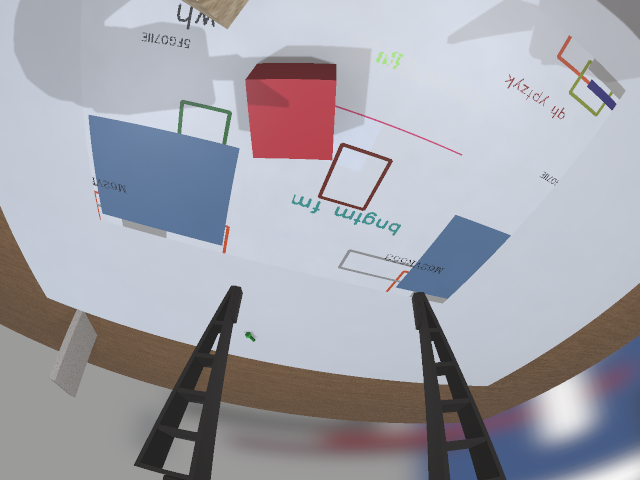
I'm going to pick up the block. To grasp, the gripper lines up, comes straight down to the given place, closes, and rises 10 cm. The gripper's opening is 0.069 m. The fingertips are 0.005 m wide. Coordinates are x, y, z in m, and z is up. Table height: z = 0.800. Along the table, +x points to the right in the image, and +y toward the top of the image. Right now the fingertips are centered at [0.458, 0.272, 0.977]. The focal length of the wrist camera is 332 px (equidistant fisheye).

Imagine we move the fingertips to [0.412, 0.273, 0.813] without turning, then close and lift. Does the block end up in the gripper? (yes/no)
no

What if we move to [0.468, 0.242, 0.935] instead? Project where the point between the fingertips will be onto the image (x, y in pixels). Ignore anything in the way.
[346, 261]

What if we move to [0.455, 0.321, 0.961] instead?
[320, 164]

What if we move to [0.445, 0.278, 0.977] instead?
[293, 283]

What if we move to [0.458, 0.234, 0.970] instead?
[326, 322]
